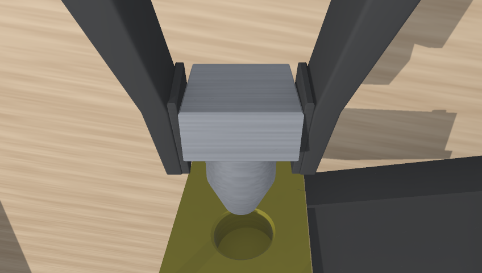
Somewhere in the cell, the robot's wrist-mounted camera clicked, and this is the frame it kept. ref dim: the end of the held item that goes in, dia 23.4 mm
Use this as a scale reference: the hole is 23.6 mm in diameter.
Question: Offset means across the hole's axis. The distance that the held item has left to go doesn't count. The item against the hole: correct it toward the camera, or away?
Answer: away
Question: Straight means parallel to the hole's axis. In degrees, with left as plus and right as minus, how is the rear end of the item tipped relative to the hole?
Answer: -5.3°
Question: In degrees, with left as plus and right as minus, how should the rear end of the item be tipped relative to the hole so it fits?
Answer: +5.3°
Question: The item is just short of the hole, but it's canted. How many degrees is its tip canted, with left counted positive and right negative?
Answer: +5.3°
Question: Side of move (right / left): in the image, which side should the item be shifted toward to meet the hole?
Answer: Left
